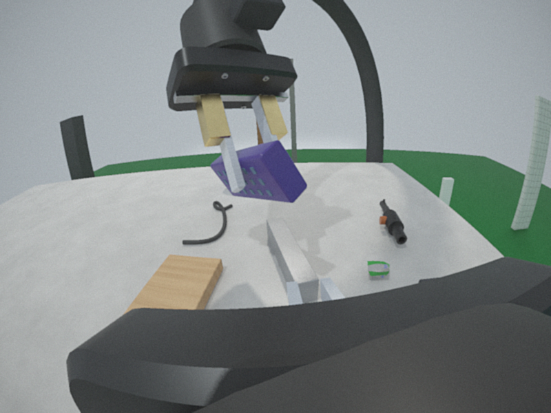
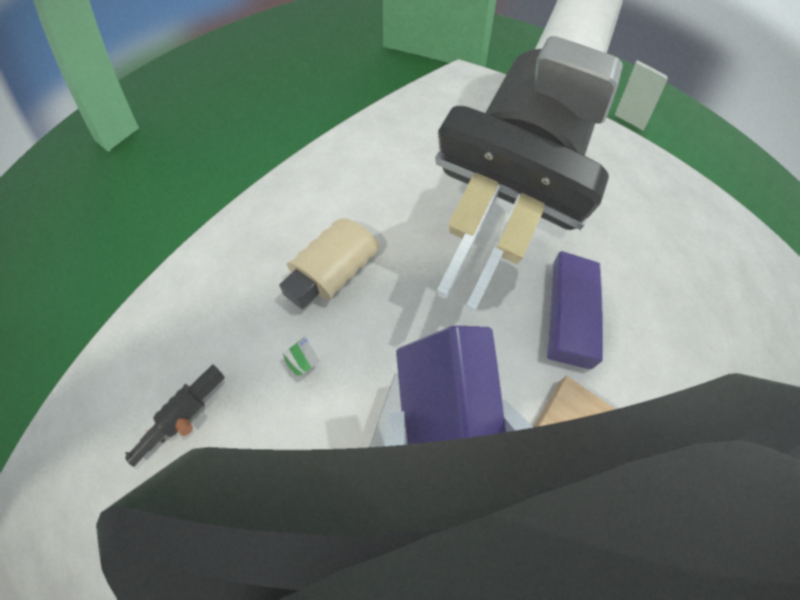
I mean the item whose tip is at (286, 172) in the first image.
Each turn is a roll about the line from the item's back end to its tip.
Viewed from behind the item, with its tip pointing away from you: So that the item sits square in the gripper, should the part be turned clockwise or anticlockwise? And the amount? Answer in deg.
anticlockwise, 31 deg
